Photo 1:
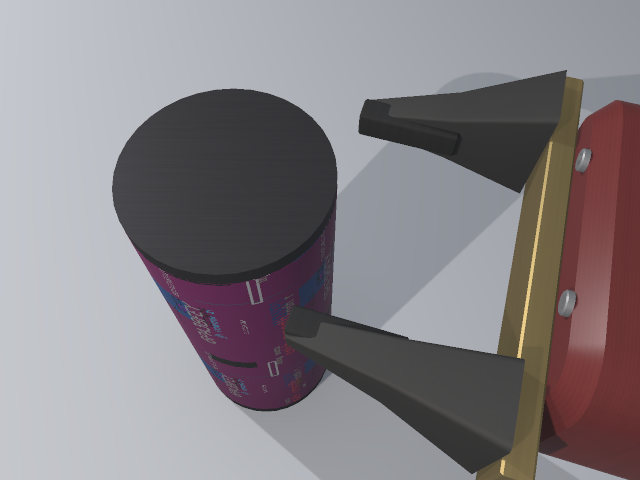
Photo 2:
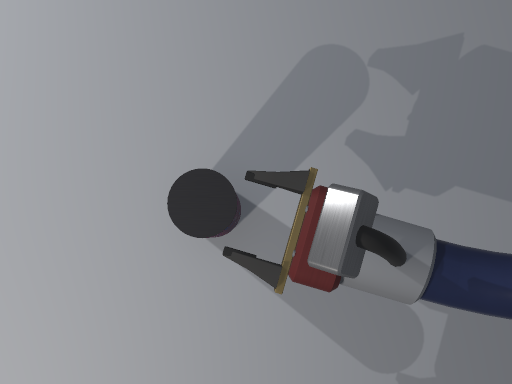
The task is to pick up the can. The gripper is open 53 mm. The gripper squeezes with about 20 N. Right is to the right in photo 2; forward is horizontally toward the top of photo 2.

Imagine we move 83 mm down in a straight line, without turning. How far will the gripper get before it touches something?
All the way
